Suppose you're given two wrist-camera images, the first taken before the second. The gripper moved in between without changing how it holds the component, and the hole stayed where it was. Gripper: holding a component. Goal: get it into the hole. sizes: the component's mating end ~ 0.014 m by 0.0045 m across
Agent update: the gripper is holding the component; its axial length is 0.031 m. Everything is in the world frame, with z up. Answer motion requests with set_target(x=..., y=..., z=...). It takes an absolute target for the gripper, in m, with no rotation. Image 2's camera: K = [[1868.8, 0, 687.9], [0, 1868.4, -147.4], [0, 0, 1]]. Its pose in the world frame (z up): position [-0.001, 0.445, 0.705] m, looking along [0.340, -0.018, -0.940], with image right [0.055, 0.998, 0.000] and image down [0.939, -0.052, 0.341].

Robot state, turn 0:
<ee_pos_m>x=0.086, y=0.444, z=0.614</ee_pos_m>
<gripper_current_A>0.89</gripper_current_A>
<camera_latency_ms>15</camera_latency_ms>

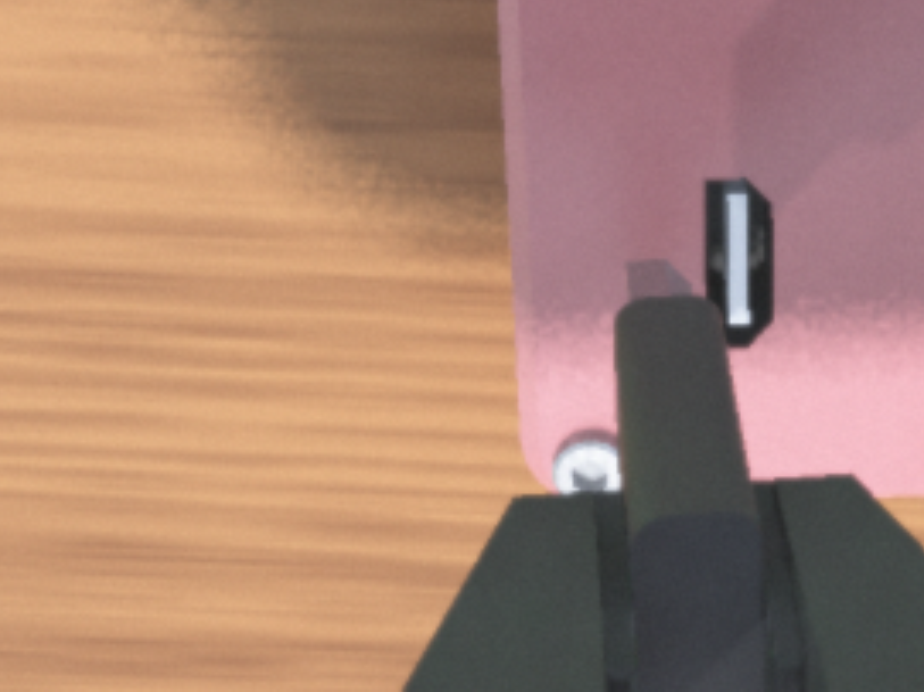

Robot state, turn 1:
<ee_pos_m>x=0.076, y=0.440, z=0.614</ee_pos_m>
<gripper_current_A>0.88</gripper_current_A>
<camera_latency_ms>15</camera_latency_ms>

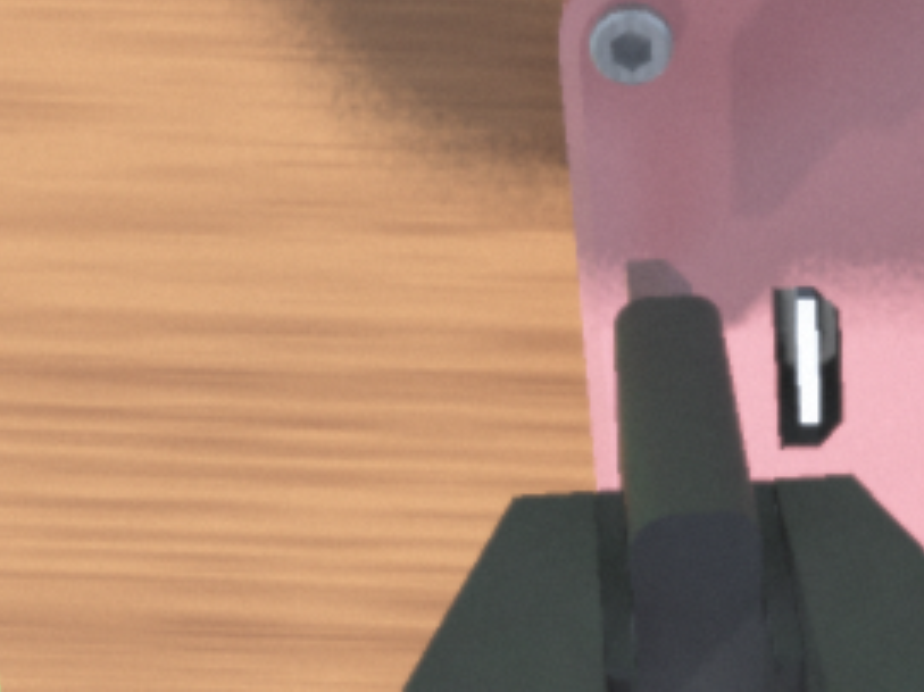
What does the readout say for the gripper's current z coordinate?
0.614 m
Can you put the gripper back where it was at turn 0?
set_target(x=0.086, y=0.444, z=0.614)
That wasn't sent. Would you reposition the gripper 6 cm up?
set_target(x=0.076, y=0.440, z=0.674)
